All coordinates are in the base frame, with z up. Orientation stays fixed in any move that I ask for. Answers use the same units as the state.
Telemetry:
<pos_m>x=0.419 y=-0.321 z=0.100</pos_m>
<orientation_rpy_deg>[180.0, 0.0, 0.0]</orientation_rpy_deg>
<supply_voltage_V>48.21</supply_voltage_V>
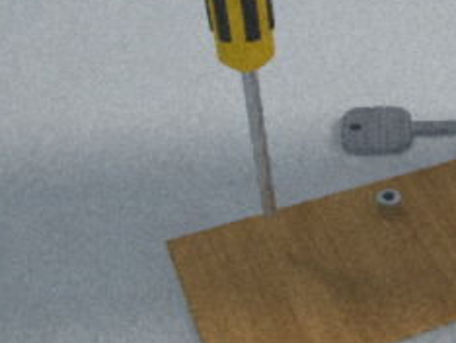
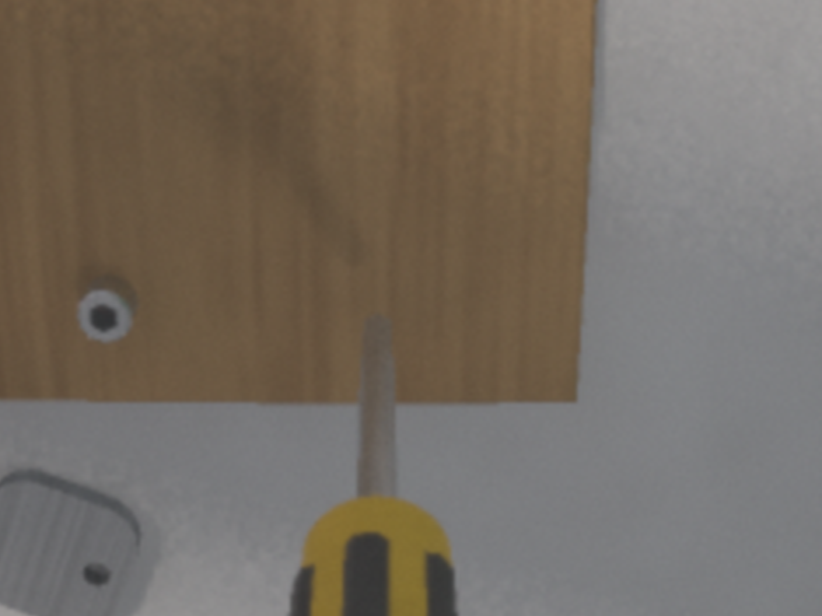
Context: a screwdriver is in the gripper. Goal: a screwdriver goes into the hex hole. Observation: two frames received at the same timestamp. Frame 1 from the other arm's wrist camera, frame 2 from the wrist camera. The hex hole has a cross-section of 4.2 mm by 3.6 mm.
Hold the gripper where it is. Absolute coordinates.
x=0.419 y=-0.321 z=0.100
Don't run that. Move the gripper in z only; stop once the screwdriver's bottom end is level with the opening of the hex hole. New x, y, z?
x=0.419 y=-0.321 z=0.093
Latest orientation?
[180.0, 0.0, 0.0]
